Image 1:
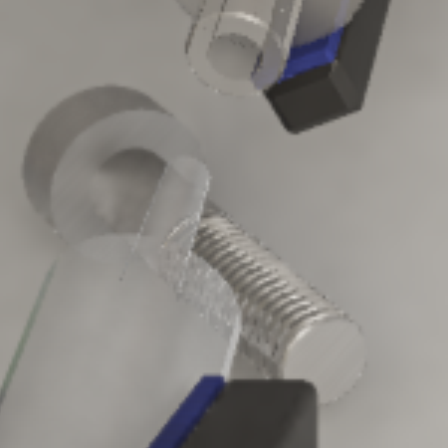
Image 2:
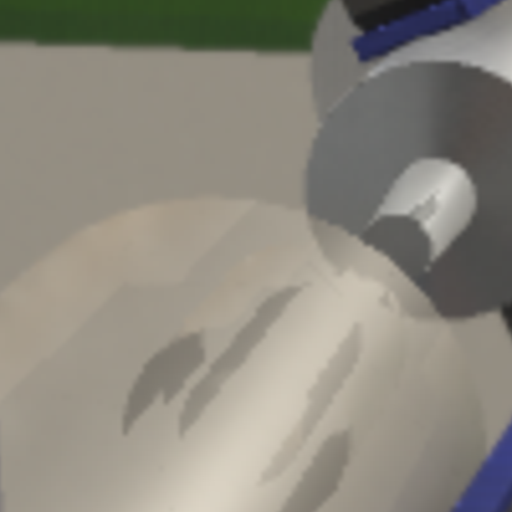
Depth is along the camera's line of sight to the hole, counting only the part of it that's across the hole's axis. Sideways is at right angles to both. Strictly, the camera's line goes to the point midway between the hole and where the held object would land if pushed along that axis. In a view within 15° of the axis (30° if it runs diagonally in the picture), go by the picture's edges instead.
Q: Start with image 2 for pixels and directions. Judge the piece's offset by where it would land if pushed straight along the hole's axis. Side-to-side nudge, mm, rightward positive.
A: -1.2 mm
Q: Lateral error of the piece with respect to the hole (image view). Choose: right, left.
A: Right
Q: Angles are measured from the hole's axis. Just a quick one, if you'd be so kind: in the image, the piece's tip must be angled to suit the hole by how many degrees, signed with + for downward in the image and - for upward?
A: +2°
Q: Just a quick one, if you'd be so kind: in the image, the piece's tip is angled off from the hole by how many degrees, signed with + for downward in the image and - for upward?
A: -2°
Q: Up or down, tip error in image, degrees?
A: Up 2°
